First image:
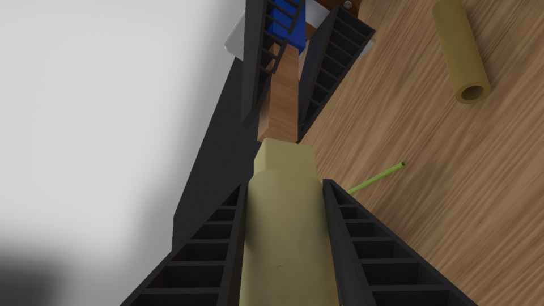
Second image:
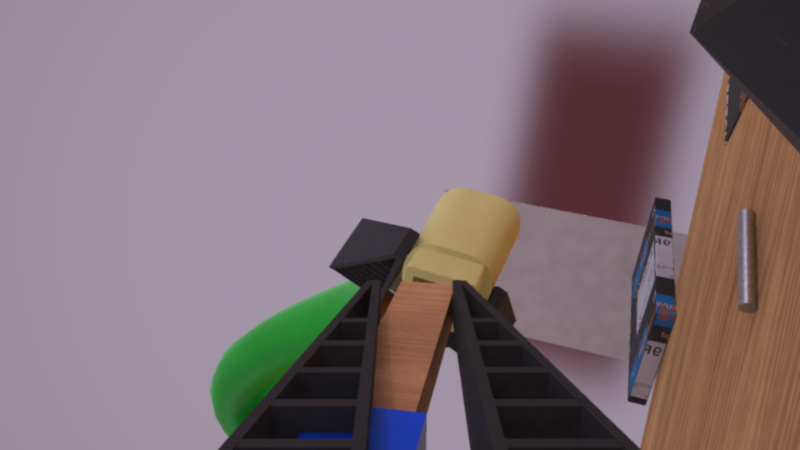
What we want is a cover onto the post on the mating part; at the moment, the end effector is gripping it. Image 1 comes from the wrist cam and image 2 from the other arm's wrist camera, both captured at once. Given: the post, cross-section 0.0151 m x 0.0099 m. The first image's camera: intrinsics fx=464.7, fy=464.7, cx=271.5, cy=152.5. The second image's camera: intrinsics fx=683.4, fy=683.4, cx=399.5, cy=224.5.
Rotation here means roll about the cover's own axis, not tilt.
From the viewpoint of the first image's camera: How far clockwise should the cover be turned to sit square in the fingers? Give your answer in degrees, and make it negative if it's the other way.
-18

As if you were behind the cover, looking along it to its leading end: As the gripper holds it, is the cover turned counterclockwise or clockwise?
Clockwise

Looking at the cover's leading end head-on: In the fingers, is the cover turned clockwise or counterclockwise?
Counterclockwise

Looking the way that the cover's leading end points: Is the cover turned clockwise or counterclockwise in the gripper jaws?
Clockwise
